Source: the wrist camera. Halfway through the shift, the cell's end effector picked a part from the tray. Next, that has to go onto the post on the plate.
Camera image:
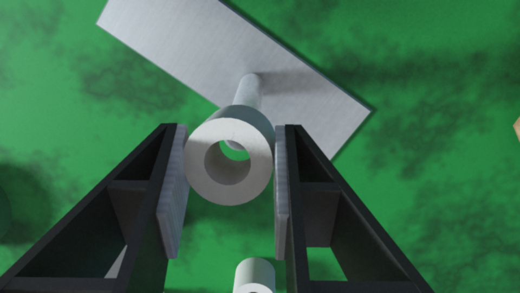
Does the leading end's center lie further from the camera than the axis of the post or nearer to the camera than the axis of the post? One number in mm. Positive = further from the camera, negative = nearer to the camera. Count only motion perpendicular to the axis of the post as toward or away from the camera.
-0.1
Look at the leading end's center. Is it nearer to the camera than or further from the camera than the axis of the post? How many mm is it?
nearer, 0.1 mm
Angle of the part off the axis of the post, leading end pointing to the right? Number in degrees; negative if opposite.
4
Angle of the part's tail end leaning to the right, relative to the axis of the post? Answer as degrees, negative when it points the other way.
-4
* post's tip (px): (240, 135)
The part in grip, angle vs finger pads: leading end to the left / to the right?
right
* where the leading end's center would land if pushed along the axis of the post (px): (240, 135)
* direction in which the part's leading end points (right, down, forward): [0.08, -0.24, 0.97]
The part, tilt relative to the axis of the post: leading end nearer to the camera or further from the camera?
further
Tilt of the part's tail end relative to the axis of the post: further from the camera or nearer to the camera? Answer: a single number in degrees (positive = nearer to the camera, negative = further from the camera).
6
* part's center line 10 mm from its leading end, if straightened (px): (235, 156)
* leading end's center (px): (238, 142)
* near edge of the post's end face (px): (243, 122)
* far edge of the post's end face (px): (237, 148)
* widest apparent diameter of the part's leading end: 75 px
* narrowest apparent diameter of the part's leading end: 72 px
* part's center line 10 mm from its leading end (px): (233, 151)
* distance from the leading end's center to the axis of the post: 0.1 mm
